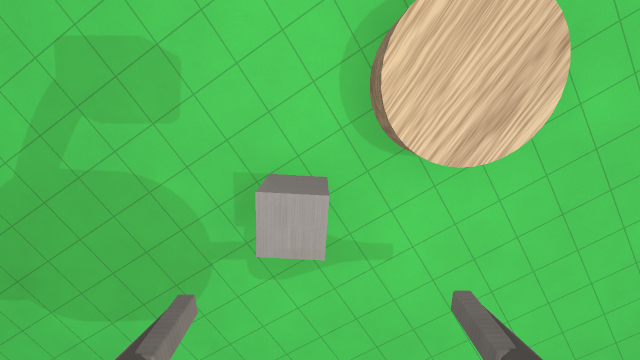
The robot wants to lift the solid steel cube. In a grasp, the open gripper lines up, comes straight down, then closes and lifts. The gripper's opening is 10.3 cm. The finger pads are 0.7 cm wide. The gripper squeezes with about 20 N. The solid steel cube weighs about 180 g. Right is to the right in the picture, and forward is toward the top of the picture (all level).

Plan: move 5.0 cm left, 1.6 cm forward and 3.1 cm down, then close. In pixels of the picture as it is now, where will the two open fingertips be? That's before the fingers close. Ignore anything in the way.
[122, 231] and [326, 228]

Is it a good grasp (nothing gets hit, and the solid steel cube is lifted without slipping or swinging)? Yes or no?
No

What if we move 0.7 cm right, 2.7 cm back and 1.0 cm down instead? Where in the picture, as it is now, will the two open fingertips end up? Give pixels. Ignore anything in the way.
[228, 335] and [447, 332]
